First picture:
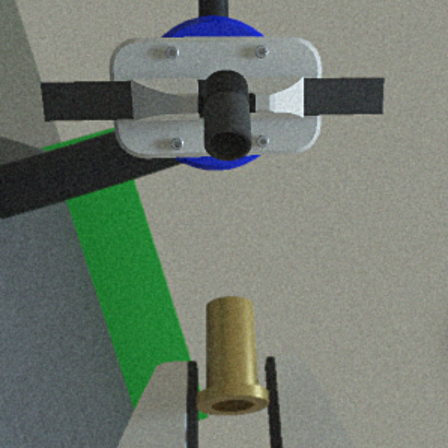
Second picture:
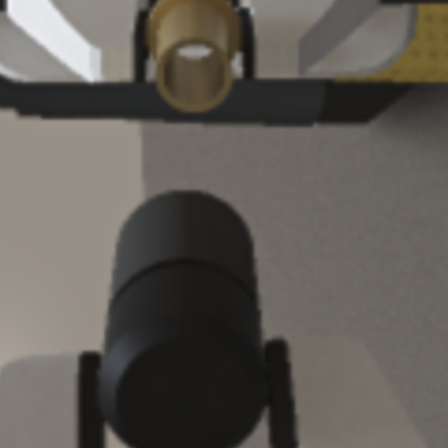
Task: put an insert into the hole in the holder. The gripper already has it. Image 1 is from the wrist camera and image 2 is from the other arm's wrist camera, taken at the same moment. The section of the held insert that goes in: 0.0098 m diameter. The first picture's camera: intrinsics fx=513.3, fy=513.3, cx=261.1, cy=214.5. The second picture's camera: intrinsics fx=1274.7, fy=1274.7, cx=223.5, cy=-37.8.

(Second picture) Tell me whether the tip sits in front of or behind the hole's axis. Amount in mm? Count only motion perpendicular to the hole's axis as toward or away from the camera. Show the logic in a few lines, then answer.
The second picture: tip at (194, 75), hole at (184, 252)
The first picture: tip at (229, 307), hole at (228, 146)
Let g be the gap along the axis, d the offset away from the second picture's camera, and s the offset to the right in the second picture
s ≈ 0.9 mm
In the second picture it looks 21.7 mm out along the axis: 0.44 g - 0.9 d + 0.01 s = 21.7
In the first picture it looks 32.7 mm out along the axis: 0.73 g + 0.68 d + 0.01 s = 32.7
Solving: g = 46.2 mm, d = -1.5 mm
So: 1.5 mm in front
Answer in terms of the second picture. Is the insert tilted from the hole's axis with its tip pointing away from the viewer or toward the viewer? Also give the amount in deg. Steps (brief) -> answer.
Tip at (194, 75)
10 mm back along its center line: (194, 51)
If it were straight, that would be at (194, 51)
The difference has a component of 0.0 px toward the viewer
At about 7.16 px/mm, that's 0.0 / 7.16 = 0.0 mm
Its rear end leans asin(0.0 / 10) = 0° that way
So: 0°
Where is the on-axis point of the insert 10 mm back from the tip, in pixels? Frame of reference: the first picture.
(231, 354)
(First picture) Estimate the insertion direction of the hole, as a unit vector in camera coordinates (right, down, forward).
[-0.07, -0.81, 0.58]
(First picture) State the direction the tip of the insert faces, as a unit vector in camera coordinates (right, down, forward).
[-0.07, -0.81, 0.58]
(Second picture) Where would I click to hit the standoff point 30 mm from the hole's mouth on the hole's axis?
(186, 133)
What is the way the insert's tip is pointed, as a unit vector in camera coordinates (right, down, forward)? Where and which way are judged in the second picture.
[0.02, 0.23, -0.97]
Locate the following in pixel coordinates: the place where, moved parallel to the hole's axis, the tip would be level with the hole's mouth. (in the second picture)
(195, 235)
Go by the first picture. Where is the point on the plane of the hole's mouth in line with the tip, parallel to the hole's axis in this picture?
(224, 141)
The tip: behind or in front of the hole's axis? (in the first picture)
in front
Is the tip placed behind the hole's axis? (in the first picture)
no
